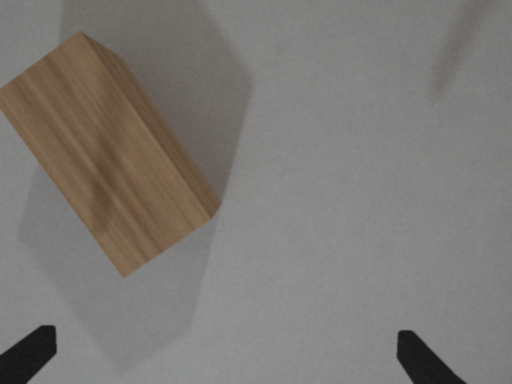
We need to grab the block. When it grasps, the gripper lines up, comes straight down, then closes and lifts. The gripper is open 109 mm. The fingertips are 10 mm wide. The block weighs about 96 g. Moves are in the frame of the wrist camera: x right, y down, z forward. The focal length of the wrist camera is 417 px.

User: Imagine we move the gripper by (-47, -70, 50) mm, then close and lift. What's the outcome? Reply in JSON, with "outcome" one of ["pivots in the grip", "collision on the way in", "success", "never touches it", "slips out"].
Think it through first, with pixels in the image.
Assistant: Open fingertips: (3, 140) and (250, 142)
Their height above the table: 18 mm
Way in: clear.
The fingers overlap it by 29 mm from their tips.
Width at the pads: 52 mm
Once gripped, the pads press on it about 25° from head-on.
Weight: about 96 g
Center of mass: (123, 156), 8 mm horizontally from the middle of where it's gripped
The pads can hold that.
Answer: {"outcome": "success"}

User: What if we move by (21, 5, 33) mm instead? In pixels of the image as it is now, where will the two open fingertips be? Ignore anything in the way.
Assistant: (149, 322) and (421, 326)
